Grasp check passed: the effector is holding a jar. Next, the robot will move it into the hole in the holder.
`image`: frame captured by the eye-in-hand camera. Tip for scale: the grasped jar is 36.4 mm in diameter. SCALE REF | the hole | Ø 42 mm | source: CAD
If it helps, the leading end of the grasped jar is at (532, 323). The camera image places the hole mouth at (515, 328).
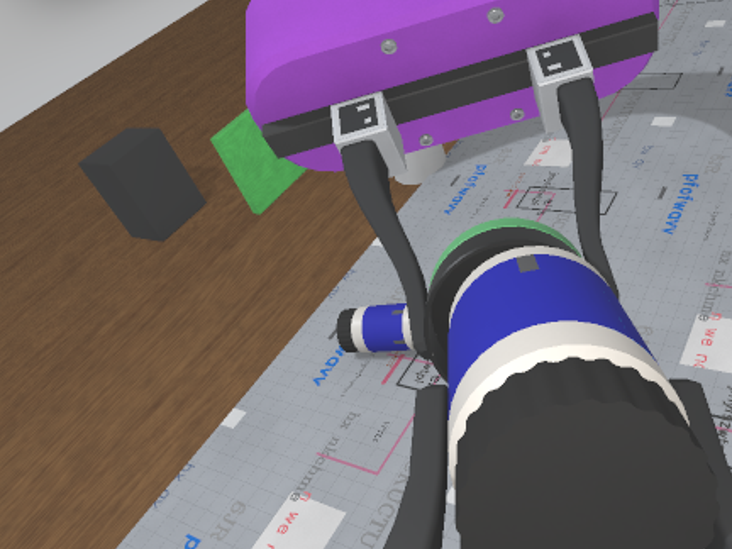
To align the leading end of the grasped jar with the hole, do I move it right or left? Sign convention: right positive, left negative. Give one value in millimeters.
-4.1

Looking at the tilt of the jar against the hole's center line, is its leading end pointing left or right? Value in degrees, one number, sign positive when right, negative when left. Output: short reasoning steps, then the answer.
Leading end at (532, 323)
50 mm back along its center line: (570, 455)
If it were straight, that would be at (560, 447)
The difference has a component of 8.7 px right
At about 6.74 px/mm, that's 8.7 / 6.74 = 1.3 mm
Its rear end leans asin(1.3 / 50) = 1° that way, so its leading end points left
So: -1

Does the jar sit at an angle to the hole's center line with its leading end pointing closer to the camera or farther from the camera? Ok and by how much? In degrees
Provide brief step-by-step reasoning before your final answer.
If it were straight, the jar would be seen about 22° from end-on
It's seen about 24° from end-on
Its rear end leans 24 - 22 = 2° farther from the camera, so its leading end points closer to the camera
So: 2 degrees closer

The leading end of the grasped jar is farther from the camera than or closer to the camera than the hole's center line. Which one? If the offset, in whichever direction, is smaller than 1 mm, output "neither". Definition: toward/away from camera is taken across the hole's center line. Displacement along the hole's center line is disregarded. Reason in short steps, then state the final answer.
Leading end at (532, 323), hole at (515, 328)
Gap along the axis ≈ 15.5 mm
Pushed straight in, it lands at (527, 299)
Its miss has a component of 26.9 px closer to the camera
Scale that way ≈ 3.91 px/mm
Offset = 26.9 / 3.91 = 6.9 mm
So: Closer
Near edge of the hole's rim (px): (499, 246)
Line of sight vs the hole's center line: 22 degrees
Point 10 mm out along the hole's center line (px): (517, 345)
